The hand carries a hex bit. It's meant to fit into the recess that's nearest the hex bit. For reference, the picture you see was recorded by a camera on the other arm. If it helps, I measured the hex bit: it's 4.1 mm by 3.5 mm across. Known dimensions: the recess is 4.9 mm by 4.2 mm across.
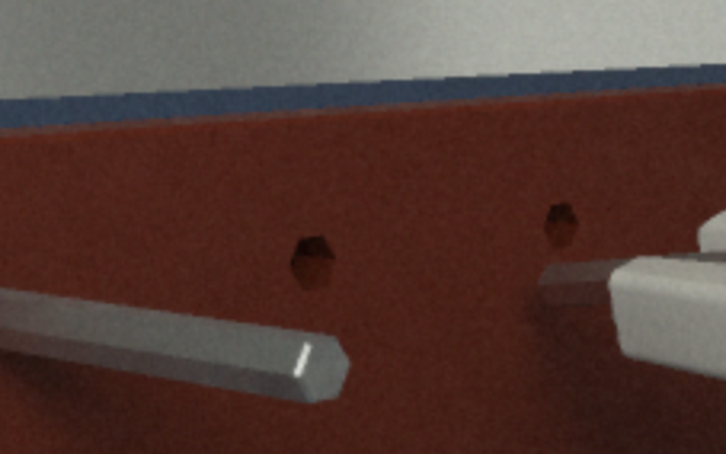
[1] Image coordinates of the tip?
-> [556, 285]
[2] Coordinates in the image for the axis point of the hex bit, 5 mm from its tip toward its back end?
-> [583, 283]
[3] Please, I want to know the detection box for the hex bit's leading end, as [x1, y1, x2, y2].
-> [536, 264, 575, 305]
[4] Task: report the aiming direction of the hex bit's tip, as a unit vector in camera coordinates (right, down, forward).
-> [-0.58, -0.01, 0.81]
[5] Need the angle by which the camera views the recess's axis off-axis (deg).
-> 47 degrees
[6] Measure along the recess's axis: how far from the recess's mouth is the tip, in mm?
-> 5.3 mm
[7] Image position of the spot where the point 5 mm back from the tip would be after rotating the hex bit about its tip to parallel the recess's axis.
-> [598, 290]
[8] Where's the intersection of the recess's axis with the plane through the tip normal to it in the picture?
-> [604, 230]
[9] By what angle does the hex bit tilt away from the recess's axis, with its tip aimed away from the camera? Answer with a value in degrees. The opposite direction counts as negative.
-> 20
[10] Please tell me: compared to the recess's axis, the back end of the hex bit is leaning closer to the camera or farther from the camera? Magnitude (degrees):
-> Closer, 20 degrees
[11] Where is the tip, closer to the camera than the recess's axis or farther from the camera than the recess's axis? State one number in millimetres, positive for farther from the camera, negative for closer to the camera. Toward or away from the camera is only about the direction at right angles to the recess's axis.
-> -5.8
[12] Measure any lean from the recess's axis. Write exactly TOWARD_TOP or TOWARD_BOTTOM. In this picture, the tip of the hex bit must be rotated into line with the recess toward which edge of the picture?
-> TOWARD_TOP
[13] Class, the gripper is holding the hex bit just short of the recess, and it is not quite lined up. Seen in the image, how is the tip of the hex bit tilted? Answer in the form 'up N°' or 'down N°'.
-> down 5°
